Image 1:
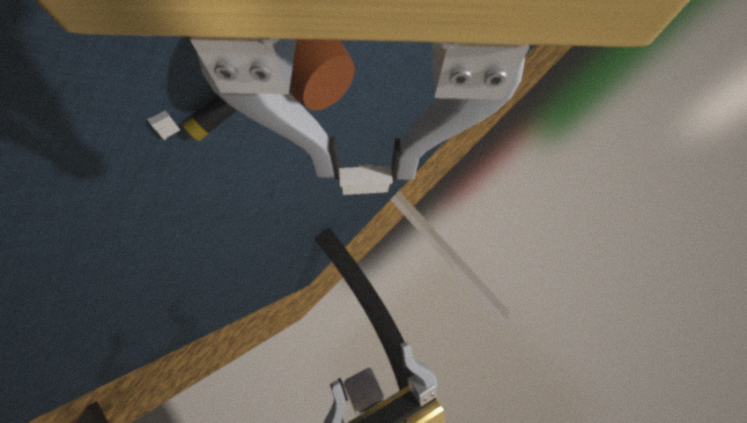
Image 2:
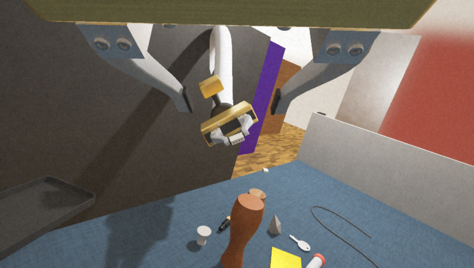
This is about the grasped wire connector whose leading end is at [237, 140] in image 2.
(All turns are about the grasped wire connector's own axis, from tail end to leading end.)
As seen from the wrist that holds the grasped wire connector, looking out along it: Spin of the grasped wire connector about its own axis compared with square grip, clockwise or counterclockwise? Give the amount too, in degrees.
counterclockwise, 6°
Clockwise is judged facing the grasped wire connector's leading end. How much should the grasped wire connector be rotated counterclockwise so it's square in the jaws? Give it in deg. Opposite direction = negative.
6
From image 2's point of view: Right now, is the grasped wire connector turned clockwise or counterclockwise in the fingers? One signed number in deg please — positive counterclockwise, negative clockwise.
-6
